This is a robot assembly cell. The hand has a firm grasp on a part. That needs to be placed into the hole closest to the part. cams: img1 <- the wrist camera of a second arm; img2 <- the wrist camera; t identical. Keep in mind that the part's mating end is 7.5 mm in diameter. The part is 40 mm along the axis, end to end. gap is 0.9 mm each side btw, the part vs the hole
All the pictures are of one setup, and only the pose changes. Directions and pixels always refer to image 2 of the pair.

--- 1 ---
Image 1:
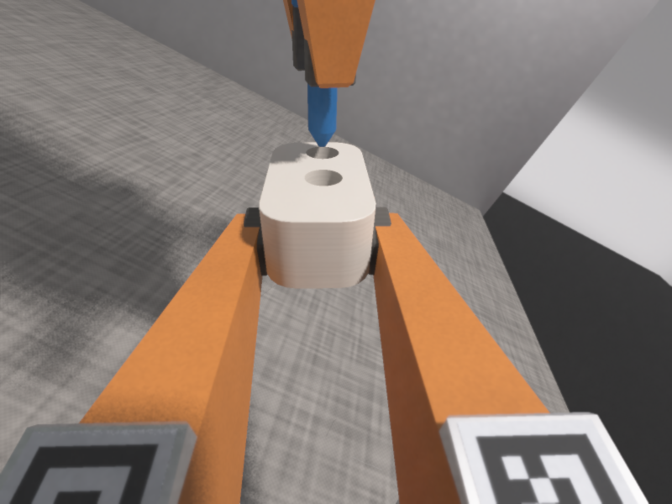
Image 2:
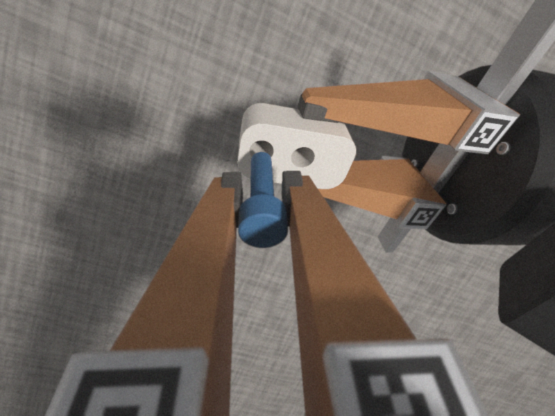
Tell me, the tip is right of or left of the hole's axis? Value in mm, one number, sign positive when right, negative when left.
-0.2
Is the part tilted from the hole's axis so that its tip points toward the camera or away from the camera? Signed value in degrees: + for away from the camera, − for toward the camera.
0
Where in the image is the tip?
(261, 154)
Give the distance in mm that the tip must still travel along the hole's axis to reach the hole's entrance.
1.9 mm

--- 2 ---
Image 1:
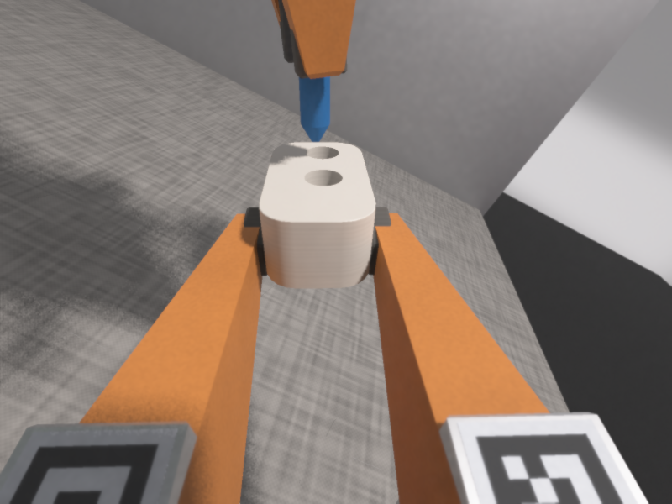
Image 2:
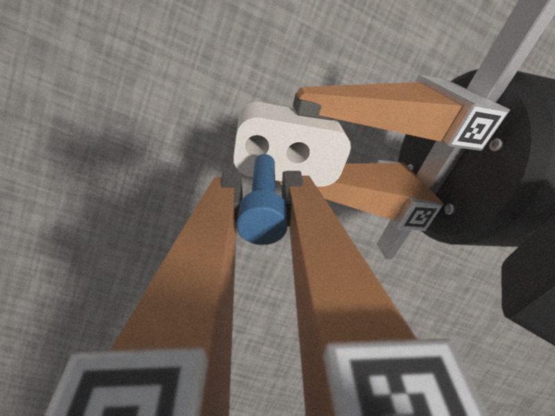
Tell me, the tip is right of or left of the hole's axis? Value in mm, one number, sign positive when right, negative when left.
+2.8
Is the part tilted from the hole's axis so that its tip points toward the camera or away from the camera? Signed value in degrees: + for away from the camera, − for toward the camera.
0
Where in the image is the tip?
(264, 157)
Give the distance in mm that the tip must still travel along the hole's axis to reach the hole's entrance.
4.3 mm

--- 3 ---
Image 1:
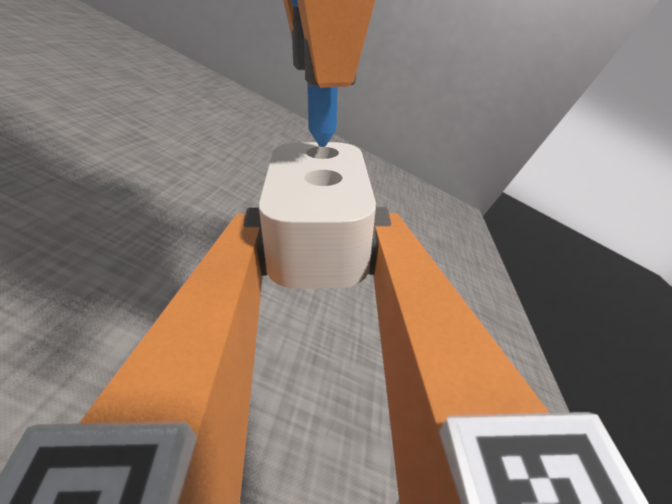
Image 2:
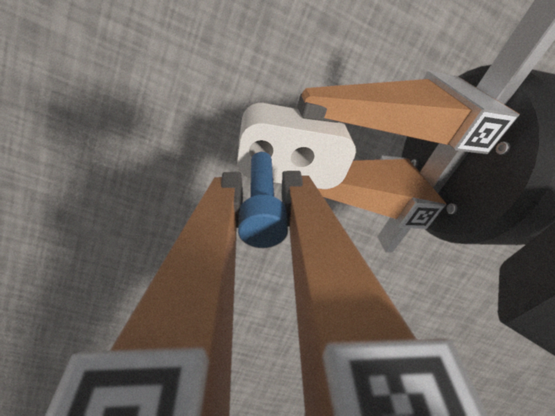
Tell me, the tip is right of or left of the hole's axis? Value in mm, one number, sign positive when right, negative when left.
0.0
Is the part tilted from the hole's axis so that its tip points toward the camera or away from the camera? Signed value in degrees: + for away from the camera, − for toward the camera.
0
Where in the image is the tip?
(261, 153)
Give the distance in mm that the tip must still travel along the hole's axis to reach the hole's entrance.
2.0 mm
